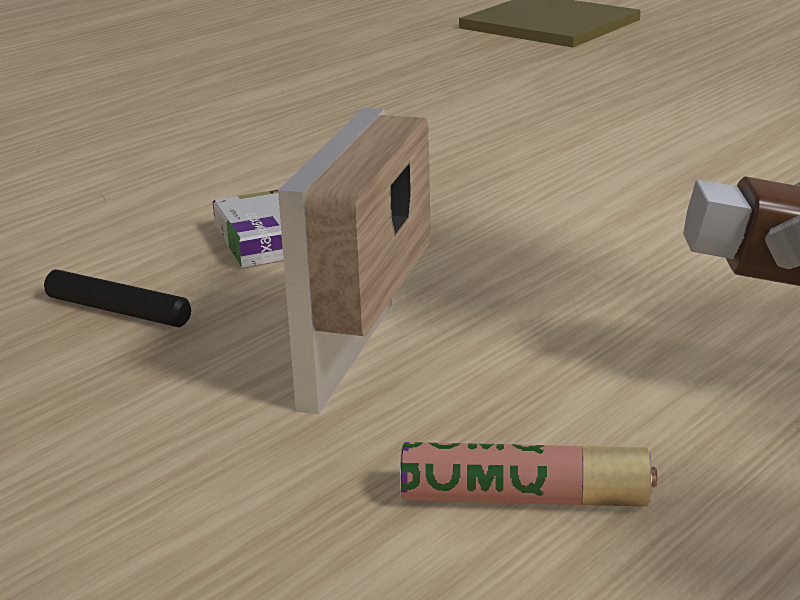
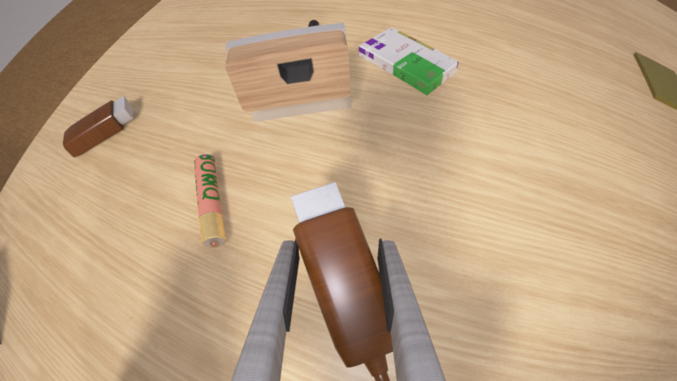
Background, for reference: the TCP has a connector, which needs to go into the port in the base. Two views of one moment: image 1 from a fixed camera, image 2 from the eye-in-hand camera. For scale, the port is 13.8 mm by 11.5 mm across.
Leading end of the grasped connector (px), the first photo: (693,216)
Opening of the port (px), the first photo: (400,199)
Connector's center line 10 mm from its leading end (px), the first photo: (743,225)
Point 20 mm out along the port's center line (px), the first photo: (494,207)
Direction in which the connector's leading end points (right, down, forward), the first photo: [-0.98, -0.17, -0.02]
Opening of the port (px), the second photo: (296,72)
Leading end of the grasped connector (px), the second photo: (313,195)
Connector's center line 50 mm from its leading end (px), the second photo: (372,353)
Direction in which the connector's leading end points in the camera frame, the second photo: [-0.34, -0.89, 0.31]
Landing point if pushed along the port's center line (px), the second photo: (305,70)
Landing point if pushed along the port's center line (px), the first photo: (405,193)

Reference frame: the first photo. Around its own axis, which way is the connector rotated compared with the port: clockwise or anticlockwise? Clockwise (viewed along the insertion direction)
Clockwise

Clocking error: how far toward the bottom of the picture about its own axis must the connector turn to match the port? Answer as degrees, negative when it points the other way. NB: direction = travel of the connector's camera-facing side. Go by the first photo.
5

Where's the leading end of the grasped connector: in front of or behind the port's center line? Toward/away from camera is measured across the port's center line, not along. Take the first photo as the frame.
Behind

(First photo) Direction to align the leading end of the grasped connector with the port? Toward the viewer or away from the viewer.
Toward

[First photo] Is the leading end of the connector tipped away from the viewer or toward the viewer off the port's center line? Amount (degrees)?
Toward, 17°

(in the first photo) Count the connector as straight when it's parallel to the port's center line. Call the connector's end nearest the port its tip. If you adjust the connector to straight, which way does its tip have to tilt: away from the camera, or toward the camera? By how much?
Away from the camera, 17 degrees

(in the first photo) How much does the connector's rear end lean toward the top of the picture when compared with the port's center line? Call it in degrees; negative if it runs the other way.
-6

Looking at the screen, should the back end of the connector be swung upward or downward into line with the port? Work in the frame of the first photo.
upward
